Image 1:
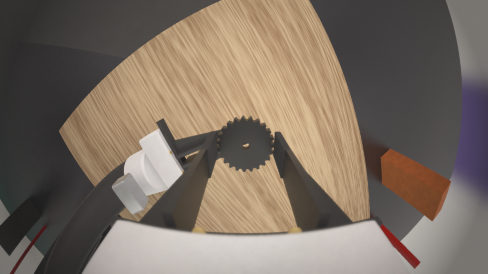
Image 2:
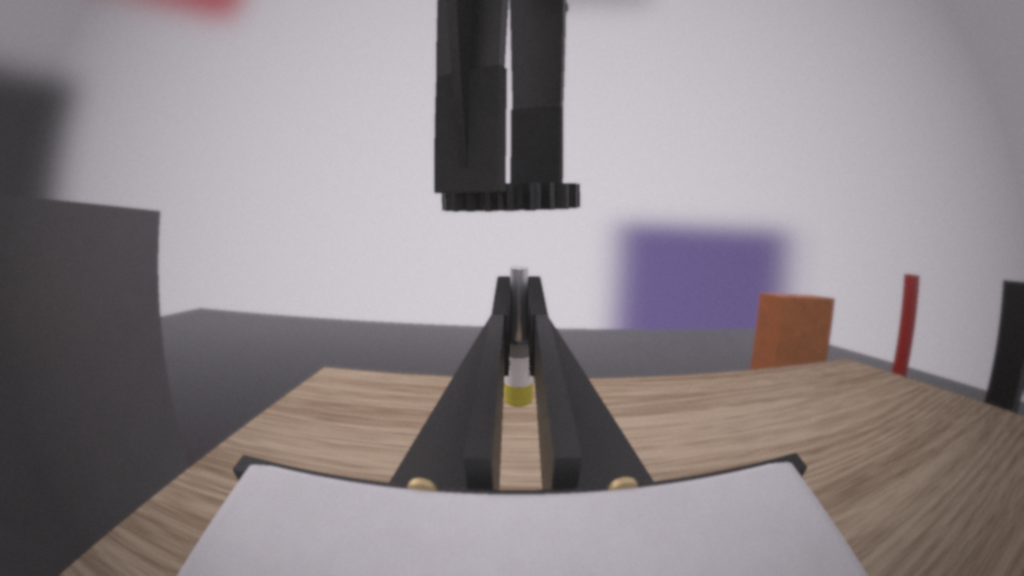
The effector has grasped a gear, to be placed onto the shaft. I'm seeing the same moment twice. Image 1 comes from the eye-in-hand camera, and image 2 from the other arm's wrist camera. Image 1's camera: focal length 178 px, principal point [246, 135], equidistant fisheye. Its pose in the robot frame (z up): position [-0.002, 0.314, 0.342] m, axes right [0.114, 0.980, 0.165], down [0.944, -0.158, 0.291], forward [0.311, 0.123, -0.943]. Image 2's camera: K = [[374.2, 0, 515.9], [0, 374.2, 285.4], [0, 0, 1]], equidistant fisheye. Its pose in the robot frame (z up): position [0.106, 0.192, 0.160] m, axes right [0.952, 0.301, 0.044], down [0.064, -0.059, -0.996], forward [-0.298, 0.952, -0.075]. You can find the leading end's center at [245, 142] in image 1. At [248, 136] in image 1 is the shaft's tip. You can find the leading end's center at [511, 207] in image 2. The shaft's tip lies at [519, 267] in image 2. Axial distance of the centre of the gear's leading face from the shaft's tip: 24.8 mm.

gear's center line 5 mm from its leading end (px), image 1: [245, 144]
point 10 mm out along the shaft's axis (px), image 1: [248, 139]
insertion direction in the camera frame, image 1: [0.00, -0.32, 0.95]
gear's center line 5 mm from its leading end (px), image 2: [510, 195]
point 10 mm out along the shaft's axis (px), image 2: [519, 243]
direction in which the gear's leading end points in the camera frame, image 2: [0.02, 0.97, 0.25]
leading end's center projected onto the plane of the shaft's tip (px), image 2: [511, 268]
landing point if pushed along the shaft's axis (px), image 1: [245, 134]
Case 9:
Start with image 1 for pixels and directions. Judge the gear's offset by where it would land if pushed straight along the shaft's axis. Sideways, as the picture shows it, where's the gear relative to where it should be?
Too far left
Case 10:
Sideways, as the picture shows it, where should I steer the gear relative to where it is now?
Further right
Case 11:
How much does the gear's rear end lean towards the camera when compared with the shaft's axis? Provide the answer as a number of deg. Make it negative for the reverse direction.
1
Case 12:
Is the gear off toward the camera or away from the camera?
toward the camera
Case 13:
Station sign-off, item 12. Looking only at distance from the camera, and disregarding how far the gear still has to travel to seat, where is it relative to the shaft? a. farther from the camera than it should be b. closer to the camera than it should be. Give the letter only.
b
